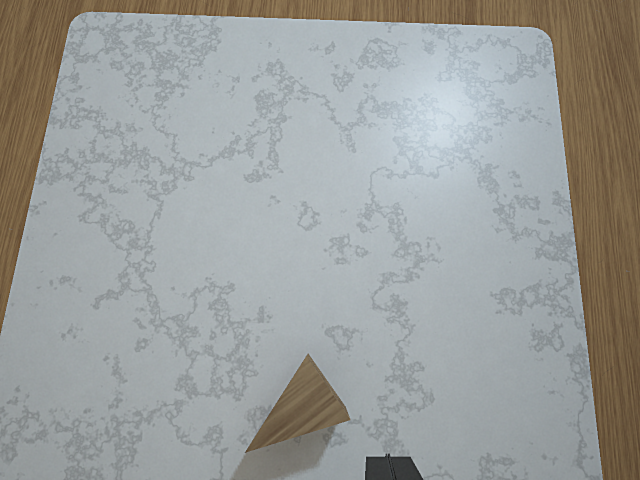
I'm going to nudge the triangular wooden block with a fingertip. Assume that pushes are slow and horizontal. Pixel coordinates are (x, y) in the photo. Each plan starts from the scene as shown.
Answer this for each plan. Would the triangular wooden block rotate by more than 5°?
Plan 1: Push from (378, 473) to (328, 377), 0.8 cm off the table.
Yes.
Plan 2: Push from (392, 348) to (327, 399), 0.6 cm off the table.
Yes.
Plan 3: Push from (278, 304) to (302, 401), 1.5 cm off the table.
Yes.
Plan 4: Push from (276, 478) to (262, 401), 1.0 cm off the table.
Yes.
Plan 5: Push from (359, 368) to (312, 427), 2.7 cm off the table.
Yes.
